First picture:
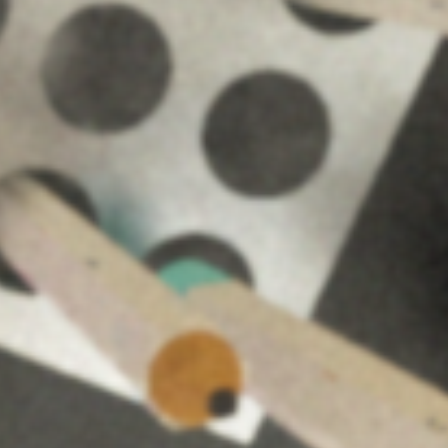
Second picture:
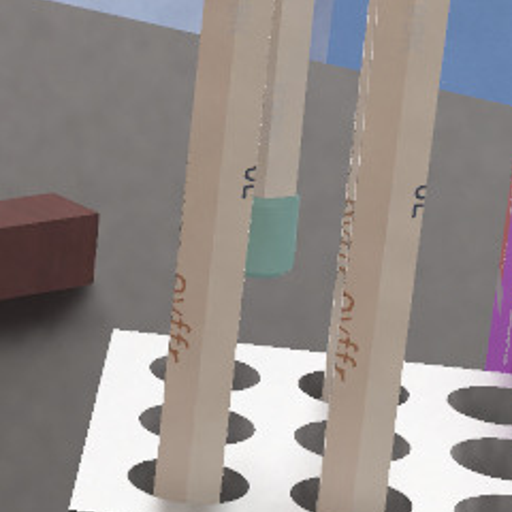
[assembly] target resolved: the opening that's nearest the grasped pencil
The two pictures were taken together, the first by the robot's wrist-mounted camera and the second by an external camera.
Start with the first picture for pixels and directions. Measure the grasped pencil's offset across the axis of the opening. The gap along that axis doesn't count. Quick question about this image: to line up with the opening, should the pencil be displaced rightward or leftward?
It should be displaced rightward.

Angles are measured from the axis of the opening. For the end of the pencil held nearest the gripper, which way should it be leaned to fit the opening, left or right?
left

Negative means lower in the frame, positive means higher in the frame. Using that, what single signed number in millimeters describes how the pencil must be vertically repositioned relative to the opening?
-2.2 mm

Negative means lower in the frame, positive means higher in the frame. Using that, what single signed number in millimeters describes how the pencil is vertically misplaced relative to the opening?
+2.2 mm

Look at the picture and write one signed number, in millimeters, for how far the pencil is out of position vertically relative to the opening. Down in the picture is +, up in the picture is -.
-2.2 mm
